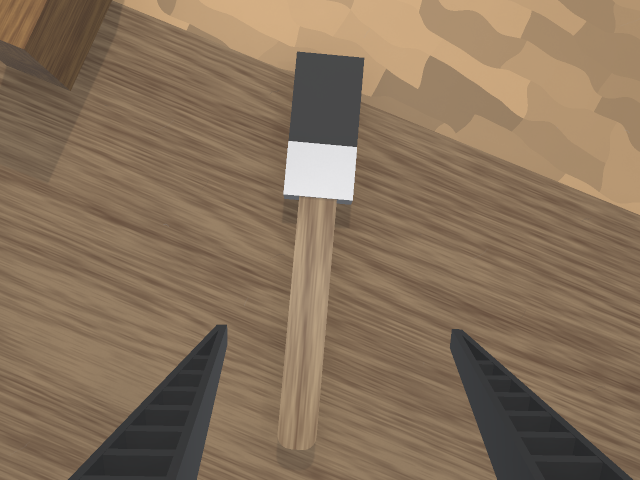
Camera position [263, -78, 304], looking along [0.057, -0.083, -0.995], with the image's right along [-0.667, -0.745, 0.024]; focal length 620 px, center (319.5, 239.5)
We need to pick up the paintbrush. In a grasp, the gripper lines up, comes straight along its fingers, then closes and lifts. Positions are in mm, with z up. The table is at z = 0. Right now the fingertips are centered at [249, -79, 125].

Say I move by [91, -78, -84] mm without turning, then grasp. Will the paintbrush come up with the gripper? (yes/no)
no

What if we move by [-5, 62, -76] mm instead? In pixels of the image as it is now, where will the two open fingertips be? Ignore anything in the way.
[142, 439] and [303, 441]

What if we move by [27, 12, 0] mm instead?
[133, 293] and [356, 298]

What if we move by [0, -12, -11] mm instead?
[262, 304] and [471, 309]

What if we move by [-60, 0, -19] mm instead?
[362, 476] and [567, 479]
